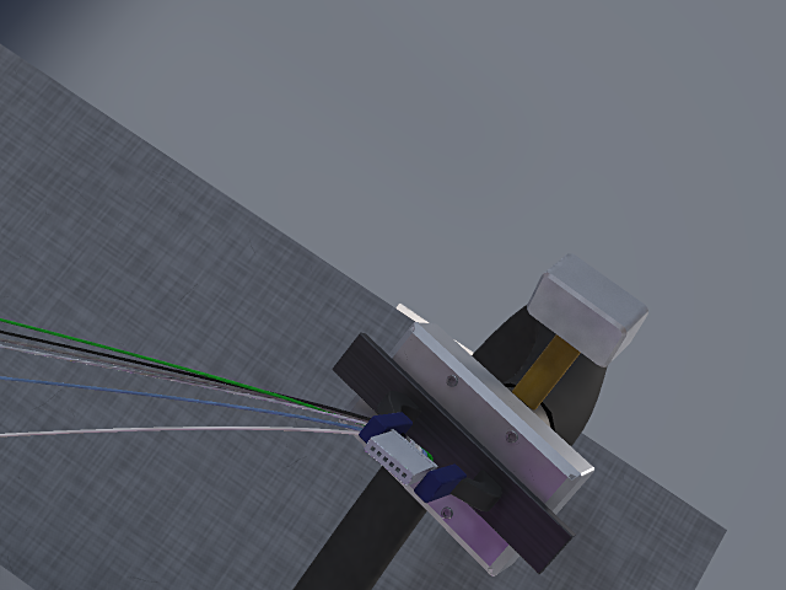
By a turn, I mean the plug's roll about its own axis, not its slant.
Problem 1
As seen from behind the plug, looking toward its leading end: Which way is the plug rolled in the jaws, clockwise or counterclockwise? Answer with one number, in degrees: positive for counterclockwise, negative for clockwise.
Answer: -5
